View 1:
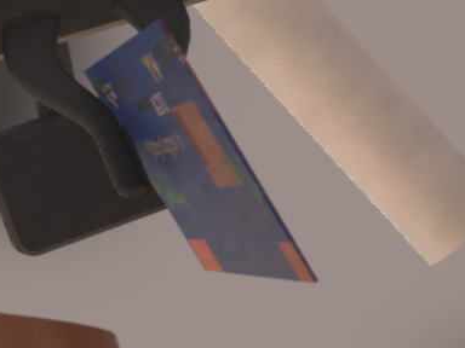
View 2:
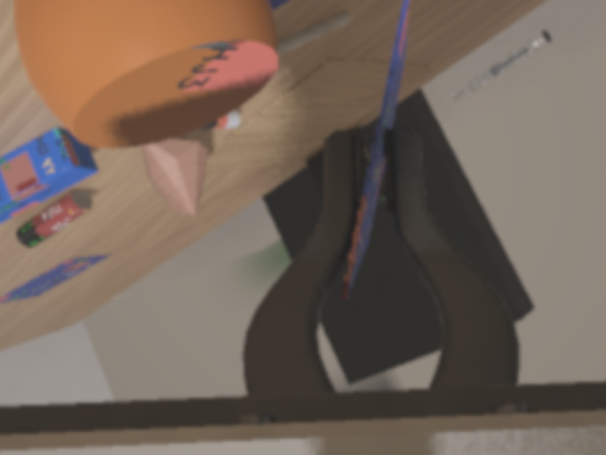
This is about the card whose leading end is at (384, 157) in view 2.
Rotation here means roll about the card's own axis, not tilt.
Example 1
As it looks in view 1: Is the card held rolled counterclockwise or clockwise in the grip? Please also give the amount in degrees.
counterclockwise, 14 degrees
